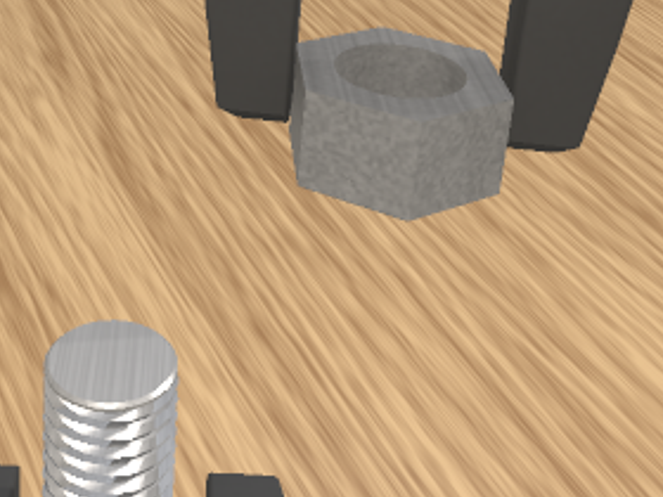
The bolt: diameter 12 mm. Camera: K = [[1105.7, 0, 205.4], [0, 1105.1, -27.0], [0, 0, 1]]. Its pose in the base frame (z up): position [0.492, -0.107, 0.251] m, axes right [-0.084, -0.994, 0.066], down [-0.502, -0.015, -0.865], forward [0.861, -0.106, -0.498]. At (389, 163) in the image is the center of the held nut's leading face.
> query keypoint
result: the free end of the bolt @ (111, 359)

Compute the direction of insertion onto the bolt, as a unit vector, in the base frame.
[-0.19, 0.00, -0.98]

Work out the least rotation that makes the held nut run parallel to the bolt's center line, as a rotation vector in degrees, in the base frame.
[0, 0, 0]

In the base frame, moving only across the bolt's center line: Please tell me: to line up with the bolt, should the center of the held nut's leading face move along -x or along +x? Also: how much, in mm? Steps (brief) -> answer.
Move right ≈ -24.2 mm, along [-0.18, -0.98, 0.03]
Move farther from the camera ≈ -20.6 mm, along [0.97, -0.18, -0.18]
x: -24.2 × -0.18 + -20.6 × 0.97 = -15.6 mm
=> -x, 15.6 mm

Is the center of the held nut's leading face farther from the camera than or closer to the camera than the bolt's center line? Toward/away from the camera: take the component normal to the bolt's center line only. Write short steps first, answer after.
Leading end at (389, 163), bolt at (111, 359)
Gap along the axis ≈ 10.2 mm
Pushed straight on, it lands at (378, 251)
Its miss has a component of 131.9 px farther from the camera
Scale that way ≈ 6.39 px/mm
Offset = 131.9 / 6.39 = 20.6 mm
=> Farther

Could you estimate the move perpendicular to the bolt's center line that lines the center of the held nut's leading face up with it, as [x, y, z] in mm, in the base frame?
[-15.6, 27.5, 3.0]

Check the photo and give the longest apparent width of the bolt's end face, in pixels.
133 px

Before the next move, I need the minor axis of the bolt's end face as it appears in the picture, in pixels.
88 px

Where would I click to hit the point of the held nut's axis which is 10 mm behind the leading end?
(399, 71)

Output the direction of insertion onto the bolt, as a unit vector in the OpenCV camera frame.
[-0.05, 0.94, 0.33]

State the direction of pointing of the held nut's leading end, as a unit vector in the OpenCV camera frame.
[-0.05, 0.94, 0.33]

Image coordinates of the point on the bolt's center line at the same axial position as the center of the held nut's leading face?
(114, 258)

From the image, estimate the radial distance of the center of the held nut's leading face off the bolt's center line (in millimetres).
31.8 mm
